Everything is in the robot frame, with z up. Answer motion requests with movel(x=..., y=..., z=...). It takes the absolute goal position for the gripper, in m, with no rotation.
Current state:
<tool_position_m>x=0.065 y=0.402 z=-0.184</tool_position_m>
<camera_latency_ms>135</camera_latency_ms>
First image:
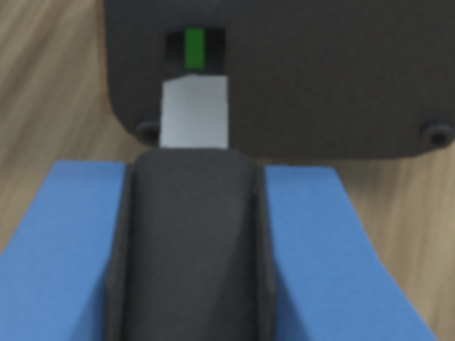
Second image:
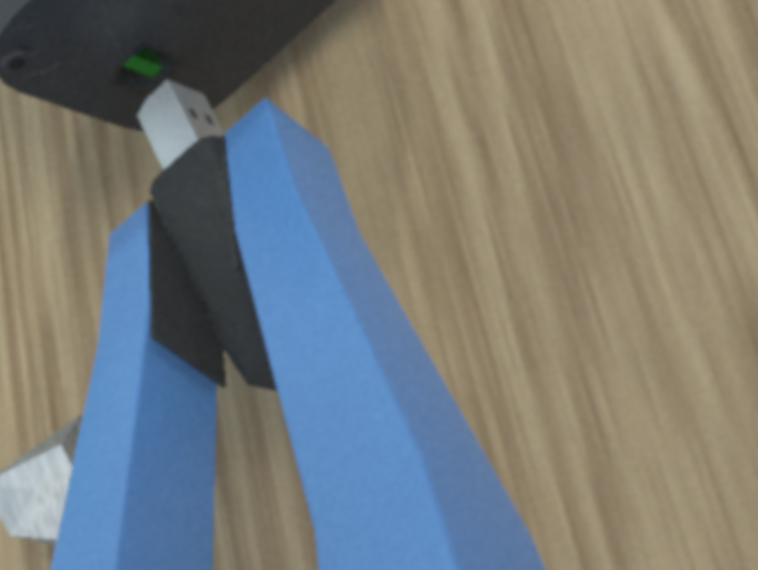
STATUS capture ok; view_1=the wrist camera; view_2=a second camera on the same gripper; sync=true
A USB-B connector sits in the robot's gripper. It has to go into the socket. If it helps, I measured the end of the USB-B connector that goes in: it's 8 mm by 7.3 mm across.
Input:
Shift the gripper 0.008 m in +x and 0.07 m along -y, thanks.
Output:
movel(x=0.073, y=0.332, z=-0.184)
